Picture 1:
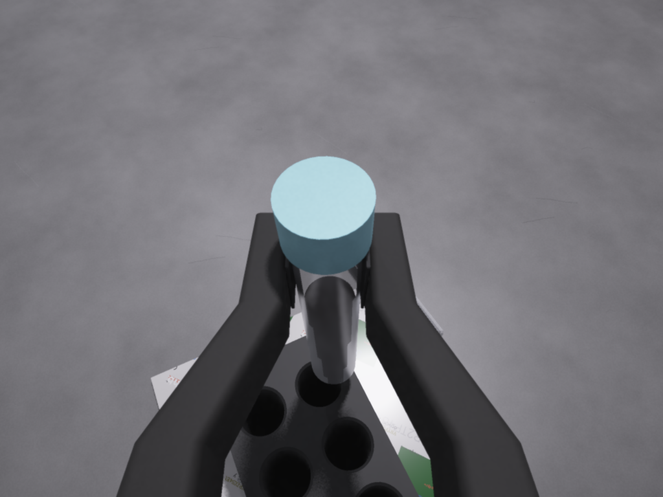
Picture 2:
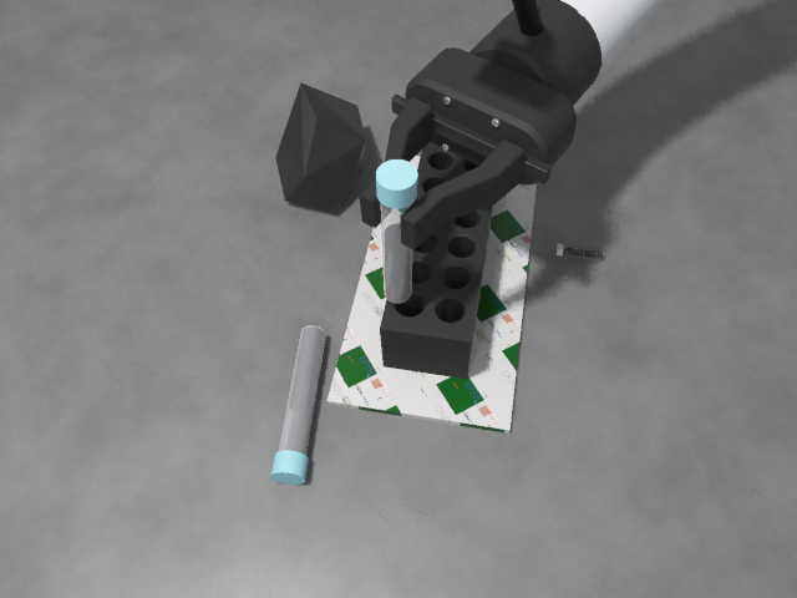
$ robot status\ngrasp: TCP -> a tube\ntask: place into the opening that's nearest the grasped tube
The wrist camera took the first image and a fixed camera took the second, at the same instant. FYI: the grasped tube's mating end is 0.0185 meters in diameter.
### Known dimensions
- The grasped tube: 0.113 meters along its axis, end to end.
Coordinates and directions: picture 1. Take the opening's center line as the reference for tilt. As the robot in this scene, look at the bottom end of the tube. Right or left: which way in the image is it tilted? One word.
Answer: right

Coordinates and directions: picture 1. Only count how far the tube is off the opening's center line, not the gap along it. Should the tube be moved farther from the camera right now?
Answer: No

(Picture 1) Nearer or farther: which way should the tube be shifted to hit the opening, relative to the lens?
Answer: Nearer
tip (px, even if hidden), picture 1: (333, 362)
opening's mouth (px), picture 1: (319, 383)
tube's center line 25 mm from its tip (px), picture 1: (332, 341)
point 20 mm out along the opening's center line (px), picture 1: (318, 369)
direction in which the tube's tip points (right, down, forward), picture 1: [0.03, 0.53, 0.85]
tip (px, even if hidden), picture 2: (397, 292)
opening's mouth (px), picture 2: (410, 303)
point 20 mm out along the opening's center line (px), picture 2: (409, 286)
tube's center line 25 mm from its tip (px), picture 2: (397, 270)
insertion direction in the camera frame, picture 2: [0.03, 0.56, 0.82]
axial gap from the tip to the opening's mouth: 14.0 mm
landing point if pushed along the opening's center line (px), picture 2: (398, 304)
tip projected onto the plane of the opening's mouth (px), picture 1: (333, 372)

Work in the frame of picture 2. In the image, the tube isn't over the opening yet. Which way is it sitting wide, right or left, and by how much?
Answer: Left, 7.8 mm

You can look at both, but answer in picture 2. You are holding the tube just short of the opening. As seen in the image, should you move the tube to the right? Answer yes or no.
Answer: Yes
